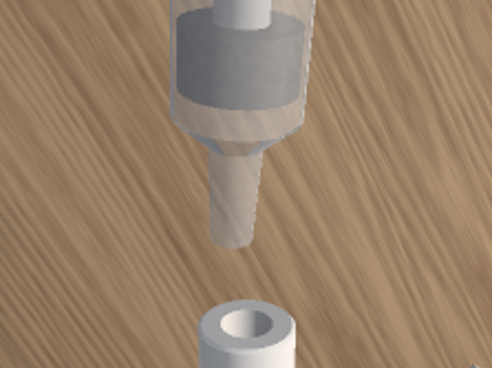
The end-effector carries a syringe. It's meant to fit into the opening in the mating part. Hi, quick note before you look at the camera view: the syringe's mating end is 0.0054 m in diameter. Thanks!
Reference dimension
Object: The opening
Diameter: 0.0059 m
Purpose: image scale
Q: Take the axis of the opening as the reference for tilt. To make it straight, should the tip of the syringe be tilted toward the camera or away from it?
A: The tip should be tilted 3° toward the camera.
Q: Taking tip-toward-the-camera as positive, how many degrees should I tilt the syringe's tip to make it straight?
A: 3 degrees
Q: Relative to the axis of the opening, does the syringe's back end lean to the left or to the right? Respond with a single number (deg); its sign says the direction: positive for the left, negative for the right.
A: -3
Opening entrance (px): (246, 323)
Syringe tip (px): (231, 238)
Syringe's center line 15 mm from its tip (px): (237, 98)
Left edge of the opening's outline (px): (220, 323)
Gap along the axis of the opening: 10.5 mm
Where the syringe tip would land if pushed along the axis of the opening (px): (232, 321)
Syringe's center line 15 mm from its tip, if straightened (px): (229, 96)
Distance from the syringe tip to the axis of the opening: 1.7 mm
